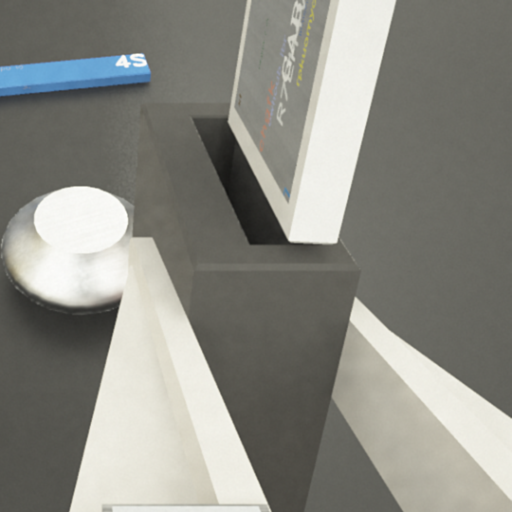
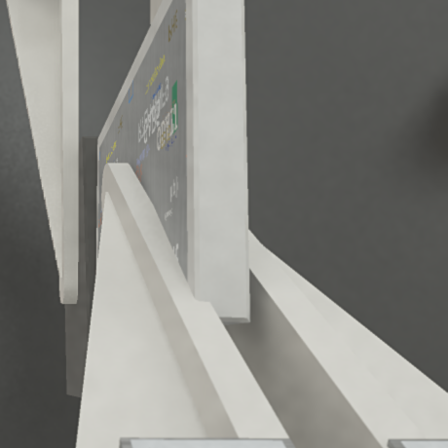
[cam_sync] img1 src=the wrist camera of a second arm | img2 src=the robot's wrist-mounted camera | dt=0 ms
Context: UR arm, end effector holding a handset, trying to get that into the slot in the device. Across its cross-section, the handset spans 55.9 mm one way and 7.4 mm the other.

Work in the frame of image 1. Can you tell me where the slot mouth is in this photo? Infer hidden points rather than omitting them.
(243, 169)
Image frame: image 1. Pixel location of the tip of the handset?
(272, 175)
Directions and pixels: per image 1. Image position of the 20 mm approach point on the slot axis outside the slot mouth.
(258, 66)
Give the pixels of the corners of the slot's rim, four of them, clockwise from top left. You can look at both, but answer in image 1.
(191, 115), (238, 115), (315, 243), (250, 243)
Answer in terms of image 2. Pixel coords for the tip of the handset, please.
(109, 235)
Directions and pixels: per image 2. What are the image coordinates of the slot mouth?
(122, 259)
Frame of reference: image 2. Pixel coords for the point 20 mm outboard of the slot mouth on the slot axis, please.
(135, 250)
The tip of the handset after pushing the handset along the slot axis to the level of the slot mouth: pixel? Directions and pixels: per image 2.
(108, 236)
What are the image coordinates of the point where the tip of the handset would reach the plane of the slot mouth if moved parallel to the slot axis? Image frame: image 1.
(271, 184)
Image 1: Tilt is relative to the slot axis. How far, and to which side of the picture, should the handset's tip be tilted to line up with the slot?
2° to the right
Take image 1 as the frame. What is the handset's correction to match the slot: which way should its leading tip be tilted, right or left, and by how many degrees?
Right, 2 degrees
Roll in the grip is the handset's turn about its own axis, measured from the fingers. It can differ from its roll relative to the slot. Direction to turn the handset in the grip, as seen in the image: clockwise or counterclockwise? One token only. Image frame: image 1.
counterclockwise
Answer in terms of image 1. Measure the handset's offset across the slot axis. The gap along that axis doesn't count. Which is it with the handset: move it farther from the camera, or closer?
Move it farther from the camera, 5.4 mm.
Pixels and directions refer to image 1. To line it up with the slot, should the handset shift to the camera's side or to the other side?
the other side
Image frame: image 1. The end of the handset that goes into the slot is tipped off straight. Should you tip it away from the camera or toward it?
away
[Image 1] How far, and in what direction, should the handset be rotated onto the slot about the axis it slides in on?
2 degrees counterclockwise
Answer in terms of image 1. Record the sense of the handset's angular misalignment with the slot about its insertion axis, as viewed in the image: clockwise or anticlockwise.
clockwise
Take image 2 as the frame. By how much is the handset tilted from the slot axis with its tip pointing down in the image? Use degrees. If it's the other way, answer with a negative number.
-2
